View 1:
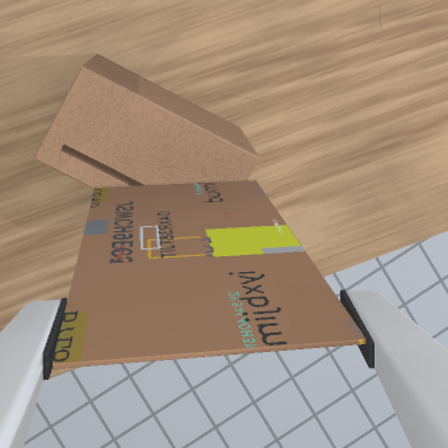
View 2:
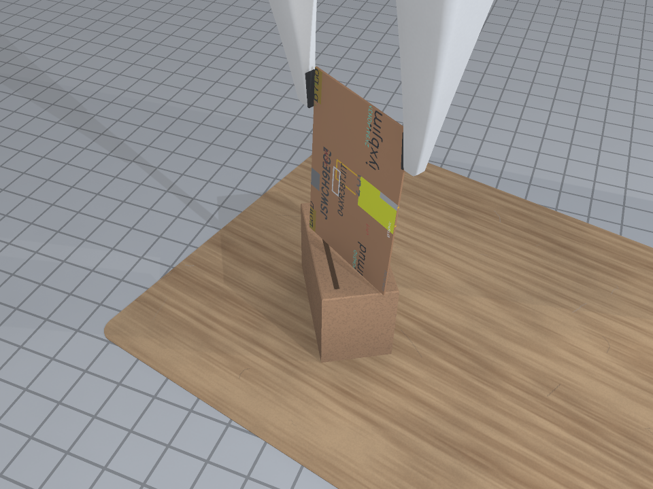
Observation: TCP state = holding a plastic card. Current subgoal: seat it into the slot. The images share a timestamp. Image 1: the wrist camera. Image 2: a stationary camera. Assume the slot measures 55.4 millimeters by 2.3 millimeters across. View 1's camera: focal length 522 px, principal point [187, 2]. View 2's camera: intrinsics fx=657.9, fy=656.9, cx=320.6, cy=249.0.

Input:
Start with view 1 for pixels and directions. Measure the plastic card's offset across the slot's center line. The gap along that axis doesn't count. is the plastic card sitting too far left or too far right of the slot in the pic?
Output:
too far right
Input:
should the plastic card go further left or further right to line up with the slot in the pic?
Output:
further left
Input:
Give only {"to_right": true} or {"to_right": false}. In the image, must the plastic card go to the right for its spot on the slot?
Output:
{"to_right": false}
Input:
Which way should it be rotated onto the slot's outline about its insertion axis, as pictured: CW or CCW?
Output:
CW
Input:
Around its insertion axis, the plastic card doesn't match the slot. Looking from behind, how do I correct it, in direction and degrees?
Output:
Clockwise by 29°
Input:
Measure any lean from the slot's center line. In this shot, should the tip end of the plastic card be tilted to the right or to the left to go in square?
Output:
It should be tilted to the right.
